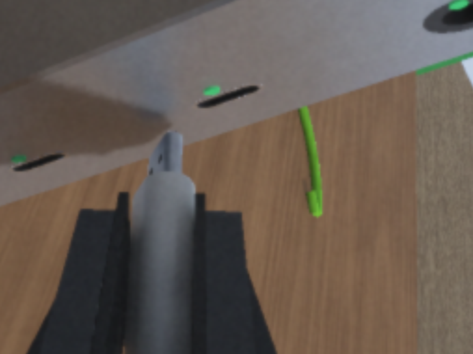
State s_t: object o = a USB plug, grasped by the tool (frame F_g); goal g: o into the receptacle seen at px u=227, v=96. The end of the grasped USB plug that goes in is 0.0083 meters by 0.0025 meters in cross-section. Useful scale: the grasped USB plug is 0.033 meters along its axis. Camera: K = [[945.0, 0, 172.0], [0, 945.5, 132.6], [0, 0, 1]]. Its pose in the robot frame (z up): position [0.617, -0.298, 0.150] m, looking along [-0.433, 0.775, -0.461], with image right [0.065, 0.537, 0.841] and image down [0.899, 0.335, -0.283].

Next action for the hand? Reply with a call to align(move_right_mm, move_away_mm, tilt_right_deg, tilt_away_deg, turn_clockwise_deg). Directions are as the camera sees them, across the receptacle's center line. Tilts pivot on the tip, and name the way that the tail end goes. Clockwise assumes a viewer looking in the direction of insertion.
align(9.1, -9.5, 8, 19, 36)
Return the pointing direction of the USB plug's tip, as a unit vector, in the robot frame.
[-0.98, 0.19, -0.02]
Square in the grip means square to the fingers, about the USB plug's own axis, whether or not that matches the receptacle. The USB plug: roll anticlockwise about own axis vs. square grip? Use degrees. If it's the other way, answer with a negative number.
-21.9
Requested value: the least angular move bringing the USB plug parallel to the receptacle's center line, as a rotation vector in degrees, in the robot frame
[0, 1, 21]
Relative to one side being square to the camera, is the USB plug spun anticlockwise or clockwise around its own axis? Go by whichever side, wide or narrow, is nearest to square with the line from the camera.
Clockwise
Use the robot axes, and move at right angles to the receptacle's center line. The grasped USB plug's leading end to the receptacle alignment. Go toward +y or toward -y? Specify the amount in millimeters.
-y, 4 mm
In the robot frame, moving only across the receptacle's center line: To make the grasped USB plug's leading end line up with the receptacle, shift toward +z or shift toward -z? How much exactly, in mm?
+z, 12 mm
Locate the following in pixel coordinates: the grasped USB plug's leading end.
(165, 147)
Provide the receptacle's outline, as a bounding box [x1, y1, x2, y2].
[197, 85, 259, 107]
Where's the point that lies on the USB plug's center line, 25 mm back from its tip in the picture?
(159, 318)
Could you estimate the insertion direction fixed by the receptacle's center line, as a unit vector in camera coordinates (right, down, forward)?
[-0.15, -0.94, 0.30]
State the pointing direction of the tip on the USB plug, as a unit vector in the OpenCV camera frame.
[0.03, -0.81, 0.58]
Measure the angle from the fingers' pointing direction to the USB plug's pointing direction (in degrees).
29.8 degrees
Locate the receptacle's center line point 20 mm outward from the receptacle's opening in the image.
(256, 252)
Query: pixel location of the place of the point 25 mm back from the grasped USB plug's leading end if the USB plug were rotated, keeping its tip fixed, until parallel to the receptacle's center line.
(194, 332)
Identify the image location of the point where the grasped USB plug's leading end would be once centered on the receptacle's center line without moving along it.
(230, 113)
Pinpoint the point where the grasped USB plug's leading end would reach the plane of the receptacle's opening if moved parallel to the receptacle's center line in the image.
(162, 131)
